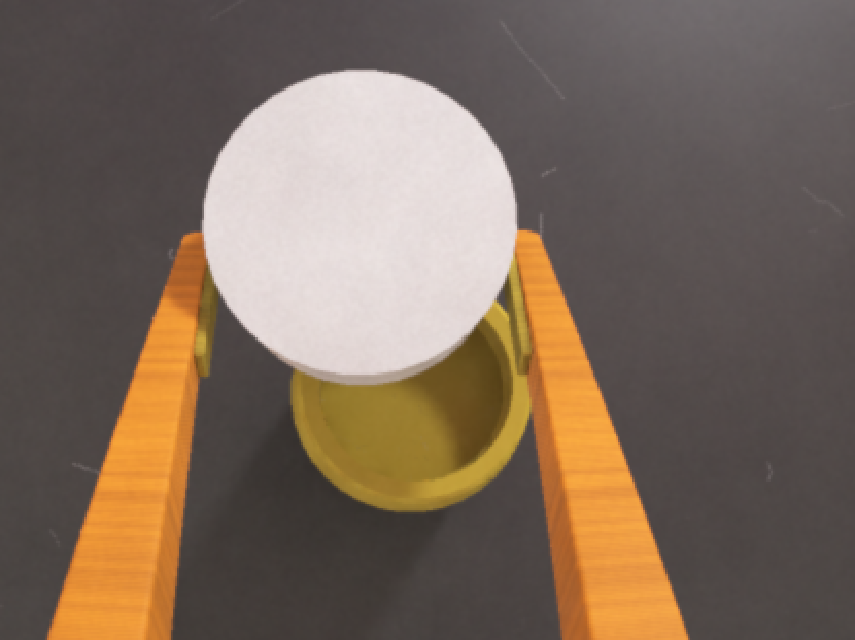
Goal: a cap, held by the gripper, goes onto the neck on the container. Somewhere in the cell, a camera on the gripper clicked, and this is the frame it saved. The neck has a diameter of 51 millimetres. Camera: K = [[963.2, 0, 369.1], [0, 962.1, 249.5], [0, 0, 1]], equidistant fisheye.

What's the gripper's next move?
Shift the cap 11.8 mm right and 24.7 mm toward the bottom of the picture. Then guide it straight on.
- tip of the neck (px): (416, 384)
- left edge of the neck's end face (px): (301, 384)
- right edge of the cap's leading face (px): (499, 246)
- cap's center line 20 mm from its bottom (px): (359, 222)
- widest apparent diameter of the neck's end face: 227 px
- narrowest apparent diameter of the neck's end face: 223 px
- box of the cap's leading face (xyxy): [225, 117, 498, 384]
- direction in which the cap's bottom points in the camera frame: [0.01, 0.21, 0.98]
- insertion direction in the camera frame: [-0.01, 0.24, 0.97]
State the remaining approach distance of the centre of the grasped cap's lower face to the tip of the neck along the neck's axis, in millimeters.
Can't tell exactly from nearly end-on: roughly 5 to 27 mm. A side view would settle it.
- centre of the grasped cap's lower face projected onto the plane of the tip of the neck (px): (361, 271)
